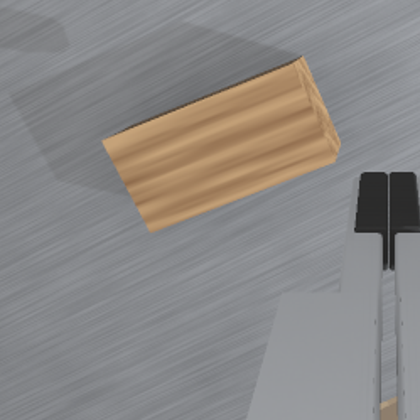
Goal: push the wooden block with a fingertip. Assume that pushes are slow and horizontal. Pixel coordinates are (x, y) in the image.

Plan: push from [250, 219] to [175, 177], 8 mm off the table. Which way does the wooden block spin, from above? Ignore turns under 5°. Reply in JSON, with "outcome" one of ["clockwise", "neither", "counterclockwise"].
{"outcome": "clockwise"}
